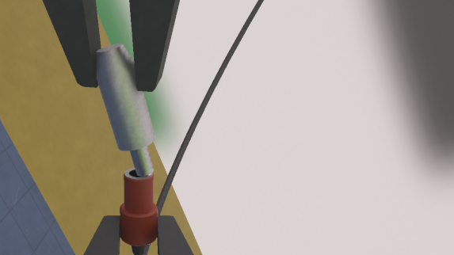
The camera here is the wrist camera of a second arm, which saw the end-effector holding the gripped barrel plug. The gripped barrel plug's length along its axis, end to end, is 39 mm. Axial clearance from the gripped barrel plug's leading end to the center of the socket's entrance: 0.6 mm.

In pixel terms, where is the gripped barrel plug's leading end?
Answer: [145, 174]
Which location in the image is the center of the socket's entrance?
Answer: [138, 173]
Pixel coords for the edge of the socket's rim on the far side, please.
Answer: [138, 169]
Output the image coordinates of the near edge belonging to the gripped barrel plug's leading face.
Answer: [145, 176]
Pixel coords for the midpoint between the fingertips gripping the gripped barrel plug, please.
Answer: [120, 84]
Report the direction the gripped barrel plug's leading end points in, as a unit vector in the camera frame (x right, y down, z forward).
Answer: [0.26, 0.85, 0.46]
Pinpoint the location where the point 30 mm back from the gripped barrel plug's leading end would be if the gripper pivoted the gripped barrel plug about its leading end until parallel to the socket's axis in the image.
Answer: [146, 77]
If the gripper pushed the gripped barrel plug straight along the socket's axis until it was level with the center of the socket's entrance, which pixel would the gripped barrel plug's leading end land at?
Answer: [145, 176]
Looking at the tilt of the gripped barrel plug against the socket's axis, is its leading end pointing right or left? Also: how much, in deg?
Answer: Right, 15.0°
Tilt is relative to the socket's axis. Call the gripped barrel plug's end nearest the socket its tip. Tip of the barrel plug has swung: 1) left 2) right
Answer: 2
